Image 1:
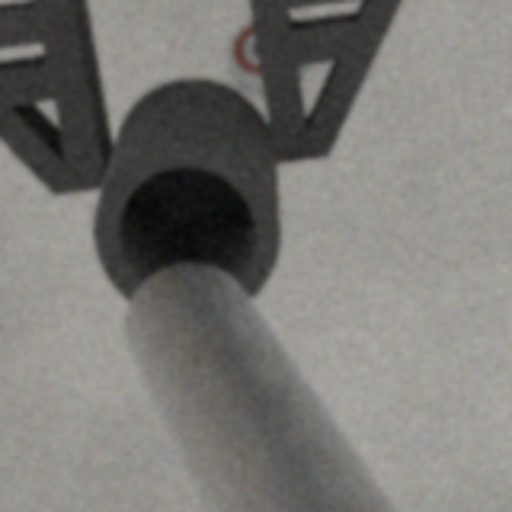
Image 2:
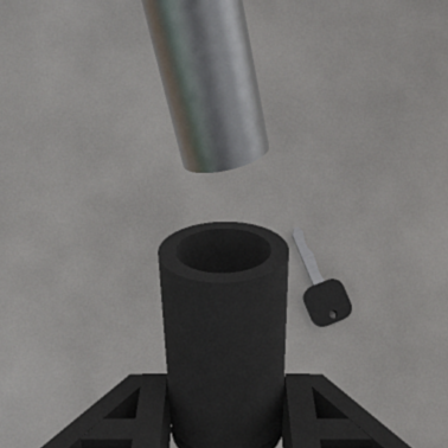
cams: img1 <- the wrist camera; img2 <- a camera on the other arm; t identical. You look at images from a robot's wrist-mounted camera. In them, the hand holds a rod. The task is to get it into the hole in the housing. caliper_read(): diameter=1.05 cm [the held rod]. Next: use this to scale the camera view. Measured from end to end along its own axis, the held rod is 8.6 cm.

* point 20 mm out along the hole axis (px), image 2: (220,79)
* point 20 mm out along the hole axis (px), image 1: (180,303)
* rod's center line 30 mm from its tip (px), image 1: (264,455)
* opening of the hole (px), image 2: (223,249)
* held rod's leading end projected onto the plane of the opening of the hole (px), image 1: (193,290)
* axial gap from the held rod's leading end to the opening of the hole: 10.0 mm
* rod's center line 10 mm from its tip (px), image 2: (207,69)
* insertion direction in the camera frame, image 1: [-0.11, -0.38, 0.92]
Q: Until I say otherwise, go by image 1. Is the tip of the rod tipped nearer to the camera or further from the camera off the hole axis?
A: further
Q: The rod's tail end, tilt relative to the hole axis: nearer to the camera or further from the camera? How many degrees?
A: nearer, 2 deg
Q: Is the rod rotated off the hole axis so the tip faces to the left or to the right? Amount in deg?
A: left, 11 deg
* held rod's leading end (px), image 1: (189,325)
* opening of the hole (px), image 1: (187,234)
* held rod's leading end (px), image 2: (225,155)
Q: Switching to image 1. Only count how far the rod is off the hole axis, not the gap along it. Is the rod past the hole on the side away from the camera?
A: Yes
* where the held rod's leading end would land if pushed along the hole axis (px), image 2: (227,231)
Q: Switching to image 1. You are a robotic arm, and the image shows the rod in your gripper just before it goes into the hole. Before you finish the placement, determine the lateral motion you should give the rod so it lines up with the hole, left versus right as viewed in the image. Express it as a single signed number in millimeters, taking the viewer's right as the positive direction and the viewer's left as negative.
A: -0.9 mm
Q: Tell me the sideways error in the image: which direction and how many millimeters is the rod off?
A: Right, 0.9 mm
